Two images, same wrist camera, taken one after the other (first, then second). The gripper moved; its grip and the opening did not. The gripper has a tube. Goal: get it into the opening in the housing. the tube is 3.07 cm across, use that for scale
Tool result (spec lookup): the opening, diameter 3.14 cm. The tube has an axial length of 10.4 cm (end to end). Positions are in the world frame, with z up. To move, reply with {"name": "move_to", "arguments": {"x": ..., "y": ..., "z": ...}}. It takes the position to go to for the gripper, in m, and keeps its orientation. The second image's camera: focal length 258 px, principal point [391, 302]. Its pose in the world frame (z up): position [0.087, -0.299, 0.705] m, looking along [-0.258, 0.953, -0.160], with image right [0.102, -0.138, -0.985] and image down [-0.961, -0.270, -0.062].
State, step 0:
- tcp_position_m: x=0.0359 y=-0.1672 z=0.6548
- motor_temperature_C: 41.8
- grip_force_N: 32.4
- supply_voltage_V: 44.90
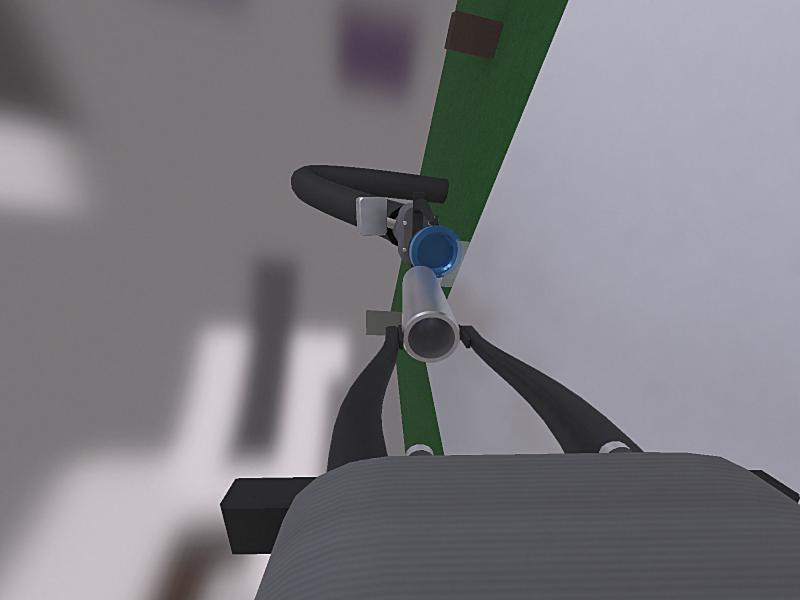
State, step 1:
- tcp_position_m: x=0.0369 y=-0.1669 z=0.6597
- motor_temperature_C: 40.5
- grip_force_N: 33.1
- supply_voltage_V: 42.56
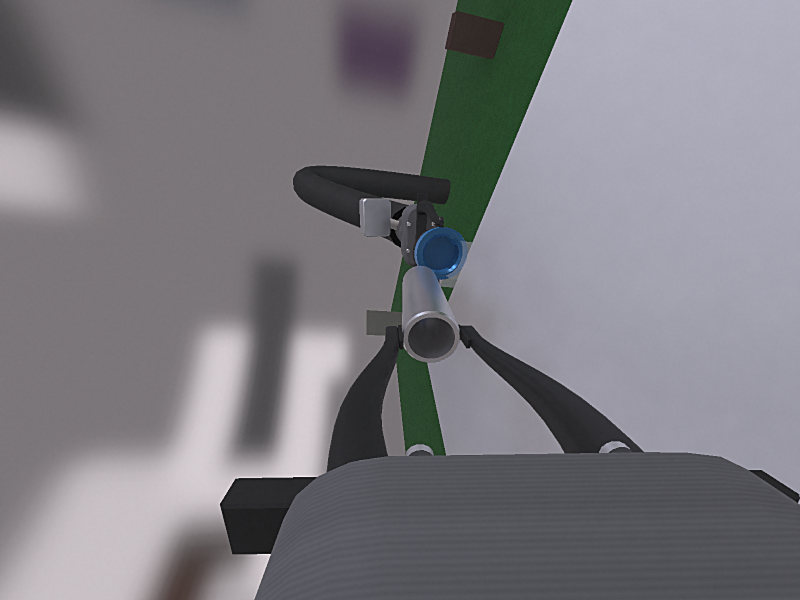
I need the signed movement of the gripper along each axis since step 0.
x=0.0010 y=0.0003 z=0.0049
